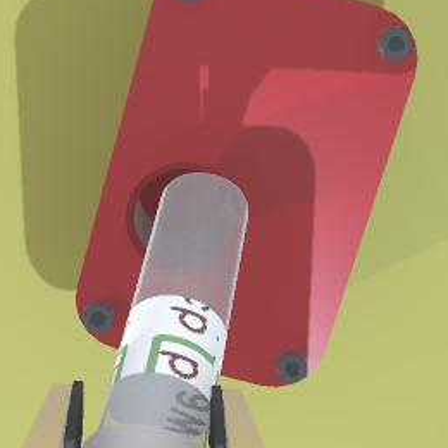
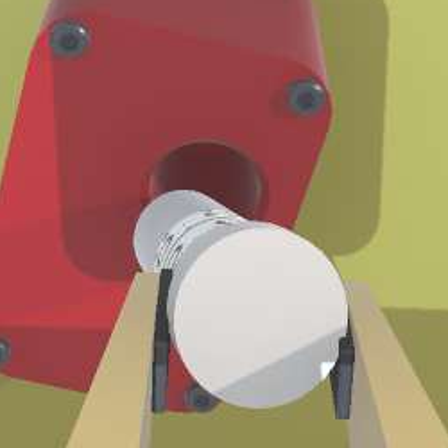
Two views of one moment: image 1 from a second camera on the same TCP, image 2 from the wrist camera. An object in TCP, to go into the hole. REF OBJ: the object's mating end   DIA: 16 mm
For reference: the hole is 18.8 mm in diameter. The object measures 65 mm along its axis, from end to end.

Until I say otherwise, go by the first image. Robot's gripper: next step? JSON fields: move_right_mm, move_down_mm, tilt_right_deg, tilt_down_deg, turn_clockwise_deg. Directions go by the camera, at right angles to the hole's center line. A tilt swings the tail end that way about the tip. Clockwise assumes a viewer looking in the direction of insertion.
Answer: {"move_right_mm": -3.7, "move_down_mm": 4.2, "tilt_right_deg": 10, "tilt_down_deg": -27, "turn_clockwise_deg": 0}
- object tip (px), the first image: (205, 204)
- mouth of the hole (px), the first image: (184, 219)
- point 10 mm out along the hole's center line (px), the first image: (185, 231)
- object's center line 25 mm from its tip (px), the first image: (183, 300)
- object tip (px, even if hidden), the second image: (181, 238)
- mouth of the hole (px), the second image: (204, 195)
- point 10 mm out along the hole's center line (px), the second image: (203, 230)
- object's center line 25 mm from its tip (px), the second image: (205, 261)
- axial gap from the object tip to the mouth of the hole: 6 mm
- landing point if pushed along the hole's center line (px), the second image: (183, 216)
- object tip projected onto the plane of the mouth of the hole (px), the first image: (204, 197)

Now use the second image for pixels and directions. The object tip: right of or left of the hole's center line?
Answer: left

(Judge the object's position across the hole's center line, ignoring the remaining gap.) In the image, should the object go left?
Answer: No
